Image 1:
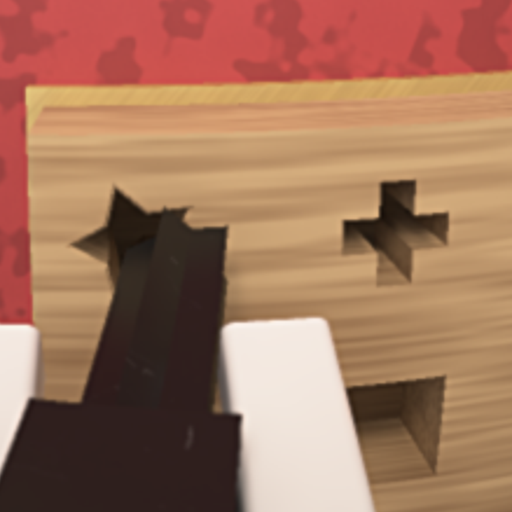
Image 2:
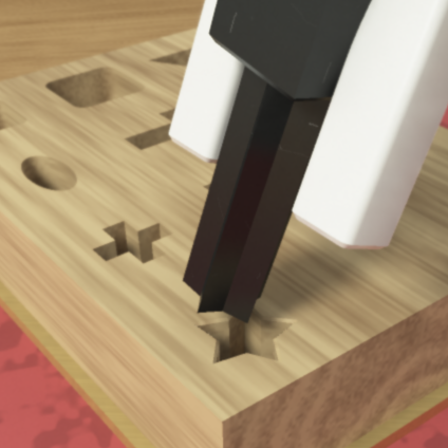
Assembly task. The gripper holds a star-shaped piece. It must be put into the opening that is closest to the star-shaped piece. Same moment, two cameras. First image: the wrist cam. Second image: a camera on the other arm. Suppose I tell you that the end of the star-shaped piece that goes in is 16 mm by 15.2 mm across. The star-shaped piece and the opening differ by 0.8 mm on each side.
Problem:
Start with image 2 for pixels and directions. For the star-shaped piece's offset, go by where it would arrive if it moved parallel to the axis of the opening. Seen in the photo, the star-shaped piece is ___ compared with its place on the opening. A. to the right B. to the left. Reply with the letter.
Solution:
B
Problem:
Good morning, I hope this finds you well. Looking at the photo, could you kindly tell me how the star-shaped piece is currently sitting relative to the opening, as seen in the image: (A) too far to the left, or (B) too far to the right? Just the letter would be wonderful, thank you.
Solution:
A
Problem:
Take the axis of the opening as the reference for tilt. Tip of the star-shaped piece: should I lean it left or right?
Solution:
Right.
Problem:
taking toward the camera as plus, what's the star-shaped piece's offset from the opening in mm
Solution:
-5.2 mm
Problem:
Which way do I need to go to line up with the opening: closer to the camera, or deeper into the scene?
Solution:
Closer to the camera.
